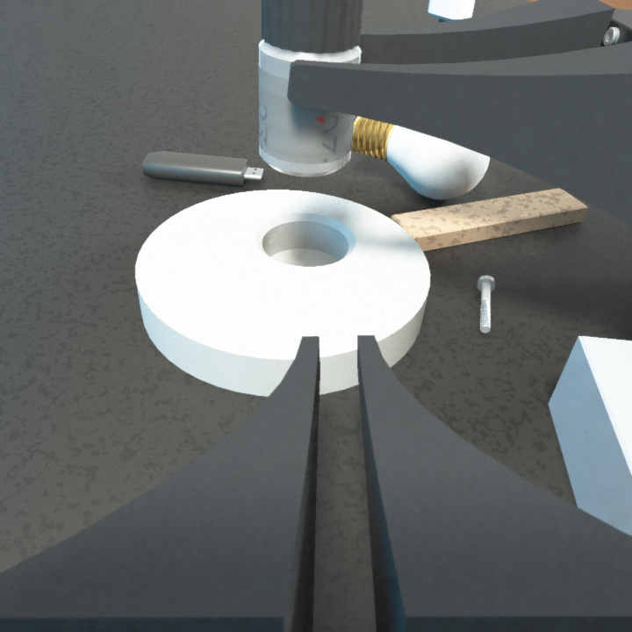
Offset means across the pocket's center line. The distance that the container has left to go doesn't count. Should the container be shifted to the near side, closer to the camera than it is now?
No

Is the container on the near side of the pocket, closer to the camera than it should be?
Yes

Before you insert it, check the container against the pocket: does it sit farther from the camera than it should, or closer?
Closer

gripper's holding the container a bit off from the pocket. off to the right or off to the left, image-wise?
to the left

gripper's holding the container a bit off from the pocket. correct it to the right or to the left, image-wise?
to the right
